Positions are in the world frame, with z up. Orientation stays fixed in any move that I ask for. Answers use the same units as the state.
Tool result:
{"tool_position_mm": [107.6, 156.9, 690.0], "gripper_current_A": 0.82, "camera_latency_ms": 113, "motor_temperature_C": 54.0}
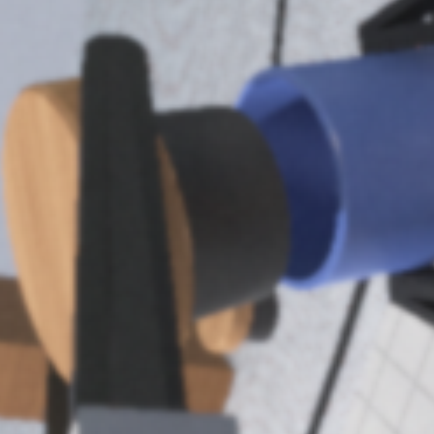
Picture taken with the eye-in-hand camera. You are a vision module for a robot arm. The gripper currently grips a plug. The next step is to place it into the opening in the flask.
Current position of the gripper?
[107.6, 156.9, 690.0]
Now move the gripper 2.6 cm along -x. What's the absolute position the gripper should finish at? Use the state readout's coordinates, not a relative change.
[81.6, 156.9, 690.0]
